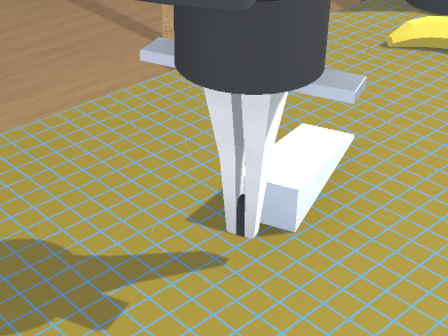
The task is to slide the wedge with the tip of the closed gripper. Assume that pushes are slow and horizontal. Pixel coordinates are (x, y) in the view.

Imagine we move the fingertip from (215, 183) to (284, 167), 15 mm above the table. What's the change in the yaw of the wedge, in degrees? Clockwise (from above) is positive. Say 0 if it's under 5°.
-14
